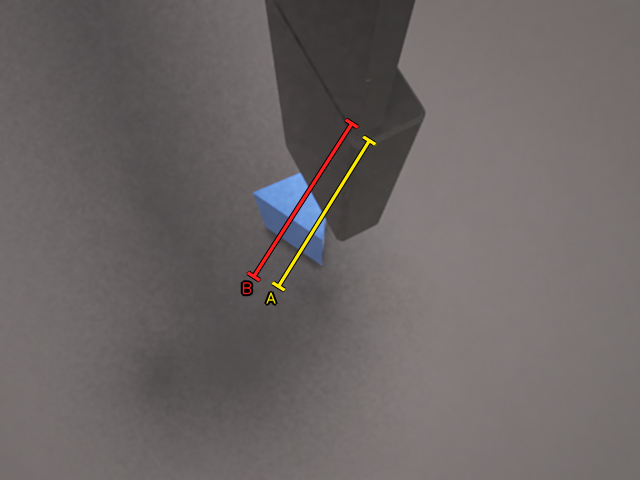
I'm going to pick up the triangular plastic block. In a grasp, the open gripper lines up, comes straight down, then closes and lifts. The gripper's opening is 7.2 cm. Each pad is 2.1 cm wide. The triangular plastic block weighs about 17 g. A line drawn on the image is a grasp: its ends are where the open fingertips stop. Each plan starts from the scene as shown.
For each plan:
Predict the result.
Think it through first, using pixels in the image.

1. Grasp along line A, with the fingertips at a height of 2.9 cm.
Open fingertips: (278, 286) and (369, 140)
Way in: clear.
The fingers overlap it by 1.6 cm from their tips.
Width at the pads: 2.7 cm
Once gripped, the pads press on it head-on.
Weight: about 17 g
Center of mass: (303, 215), 0.6 cm horizontally from the middle of where it's gripped
The pads can hold that.
Answer: It's held firmly, and lifts cleanly.

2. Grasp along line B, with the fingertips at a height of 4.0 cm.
Open fingertips: (253, 276) and (351, 123)
Way in: clear.
The fingers overlap it by 0.5 cm from their tips.
Width at the pads: 2.7 cm
Once gripped, the pads press on it head-on.
Weight: about 17 g
Center of mass: (303, 215), 0.1 cm horizontally from the middle of where it's gripped
The pads can hold that.
Answer: It's held firmly, and lifts cleanly.
